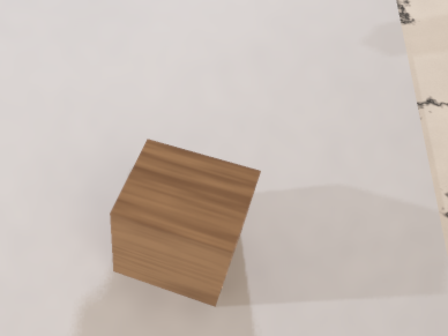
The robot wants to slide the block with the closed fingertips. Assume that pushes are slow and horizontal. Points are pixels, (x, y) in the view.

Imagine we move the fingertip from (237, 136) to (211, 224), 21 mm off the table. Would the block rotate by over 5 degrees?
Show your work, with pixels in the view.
In the view, it goes mostly down.
The center of mass is at (182, 224).
The push's line passes right of the center of mass.
Pushing down, right of the center of mass, turns it clockwise.
Answer: Yes
